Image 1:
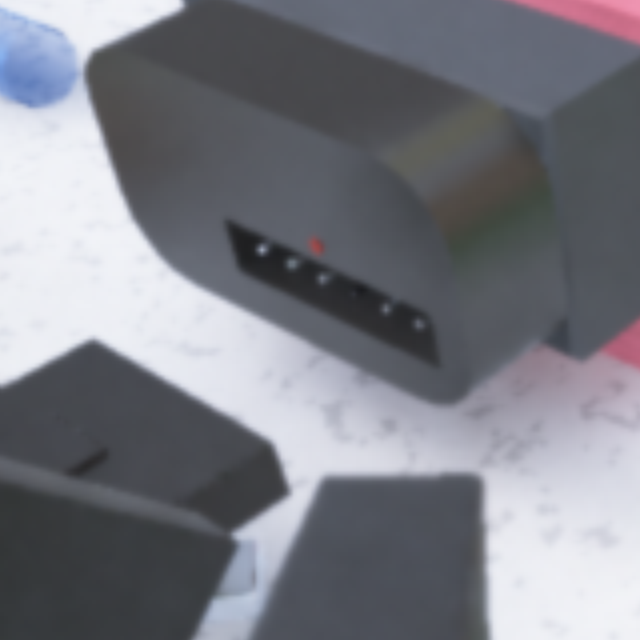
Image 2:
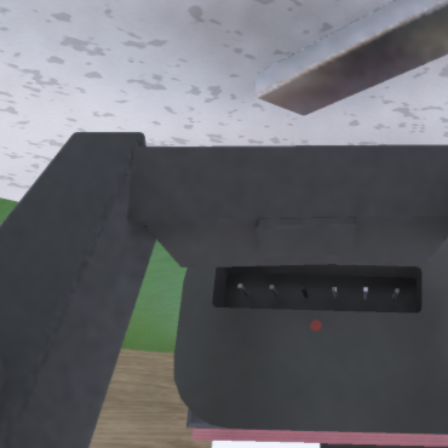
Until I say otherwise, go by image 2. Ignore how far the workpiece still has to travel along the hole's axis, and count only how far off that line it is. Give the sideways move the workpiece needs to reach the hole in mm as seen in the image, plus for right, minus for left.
+0.7 mm
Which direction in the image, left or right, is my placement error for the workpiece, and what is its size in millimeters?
Left, 0.7 mm
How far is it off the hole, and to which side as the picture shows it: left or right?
0.7 mm to the left
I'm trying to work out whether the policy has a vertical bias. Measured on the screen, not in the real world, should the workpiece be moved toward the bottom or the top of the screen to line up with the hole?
Bottom
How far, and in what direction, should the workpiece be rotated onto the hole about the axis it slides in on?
3.9 degrees clockwise
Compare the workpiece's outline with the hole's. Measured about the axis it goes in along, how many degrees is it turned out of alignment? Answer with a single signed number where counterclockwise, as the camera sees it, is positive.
+3.9 degrees
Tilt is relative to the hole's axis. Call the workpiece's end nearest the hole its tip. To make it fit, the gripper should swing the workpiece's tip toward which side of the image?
Right
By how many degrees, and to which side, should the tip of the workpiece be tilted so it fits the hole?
3.6° to the right
